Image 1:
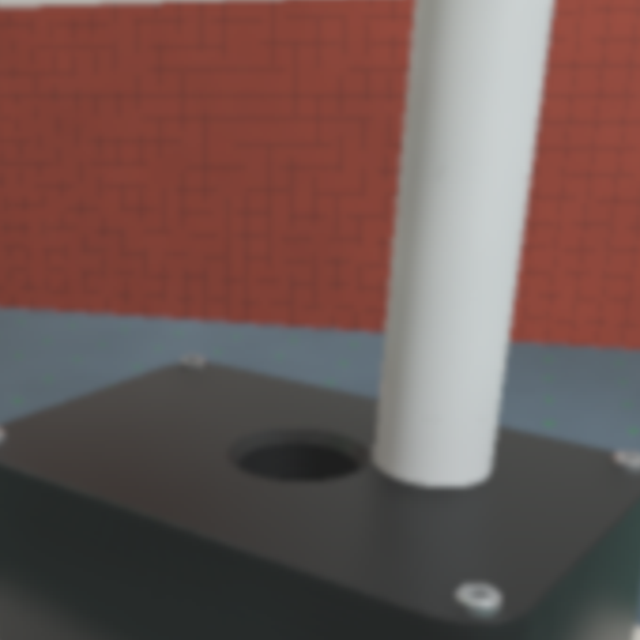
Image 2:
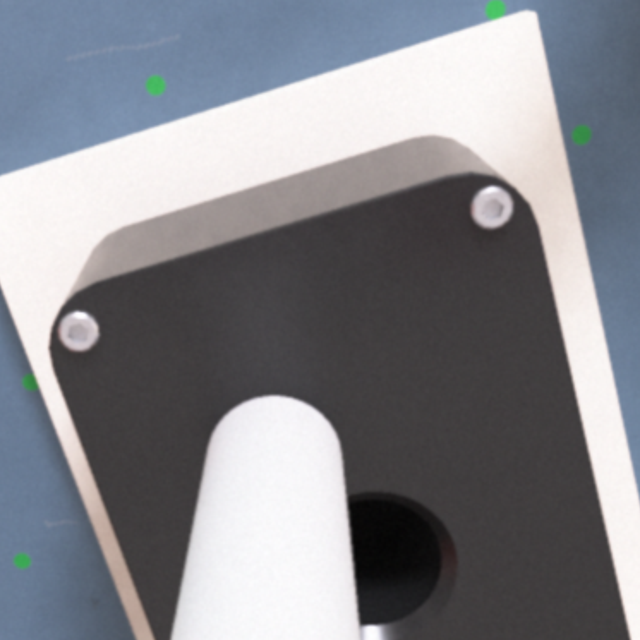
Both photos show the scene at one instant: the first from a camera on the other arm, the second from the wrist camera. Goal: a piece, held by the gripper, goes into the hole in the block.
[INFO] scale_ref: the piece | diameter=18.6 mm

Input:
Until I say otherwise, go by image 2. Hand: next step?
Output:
Shift the piece 11.8 mm right and 18.8 mm away from the camera. Then guide it straight in.

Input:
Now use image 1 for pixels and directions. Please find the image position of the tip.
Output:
[431, 463]

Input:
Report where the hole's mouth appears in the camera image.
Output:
[298, 453]

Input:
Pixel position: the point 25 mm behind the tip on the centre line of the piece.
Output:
[448, 315]

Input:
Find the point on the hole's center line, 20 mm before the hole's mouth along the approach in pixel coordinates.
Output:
[300, 340]

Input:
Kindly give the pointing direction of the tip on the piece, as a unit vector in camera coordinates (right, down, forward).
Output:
[-0.02, 0.94, 0.34]

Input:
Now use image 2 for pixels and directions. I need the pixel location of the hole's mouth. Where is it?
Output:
[372, 570]

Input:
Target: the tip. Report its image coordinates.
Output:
[274, 460]

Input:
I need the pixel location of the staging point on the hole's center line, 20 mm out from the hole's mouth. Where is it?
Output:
[386, 638]

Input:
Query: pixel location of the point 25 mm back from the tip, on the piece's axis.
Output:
[271, 530]

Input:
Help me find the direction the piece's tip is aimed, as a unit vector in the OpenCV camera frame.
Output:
[0.03, -0.34, 0.94]

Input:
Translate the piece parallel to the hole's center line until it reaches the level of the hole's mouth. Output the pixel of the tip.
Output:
[274, 459]

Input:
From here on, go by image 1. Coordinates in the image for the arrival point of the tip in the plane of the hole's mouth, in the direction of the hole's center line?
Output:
[431, 466]
